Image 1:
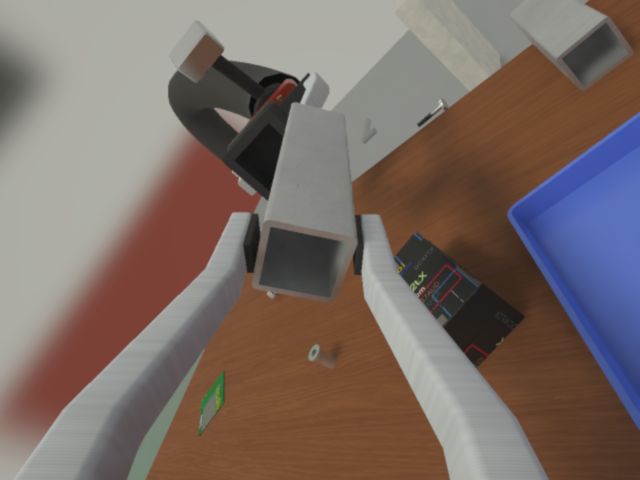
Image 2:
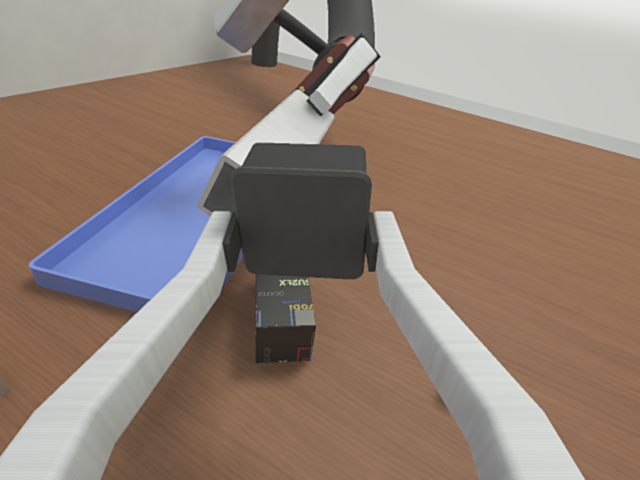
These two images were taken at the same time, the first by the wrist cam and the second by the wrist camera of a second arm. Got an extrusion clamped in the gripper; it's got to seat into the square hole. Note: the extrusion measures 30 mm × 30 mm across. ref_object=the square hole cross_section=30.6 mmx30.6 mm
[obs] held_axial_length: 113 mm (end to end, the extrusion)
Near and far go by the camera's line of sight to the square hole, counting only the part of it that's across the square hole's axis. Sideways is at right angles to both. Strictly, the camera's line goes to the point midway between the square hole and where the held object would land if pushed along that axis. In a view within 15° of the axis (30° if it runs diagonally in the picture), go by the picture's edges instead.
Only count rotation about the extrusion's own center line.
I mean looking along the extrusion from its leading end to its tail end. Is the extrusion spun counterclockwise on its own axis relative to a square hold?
Yes
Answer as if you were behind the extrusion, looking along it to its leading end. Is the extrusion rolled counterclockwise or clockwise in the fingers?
Clockwise
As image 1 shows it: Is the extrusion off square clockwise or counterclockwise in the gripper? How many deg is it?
Clockwise, 13°
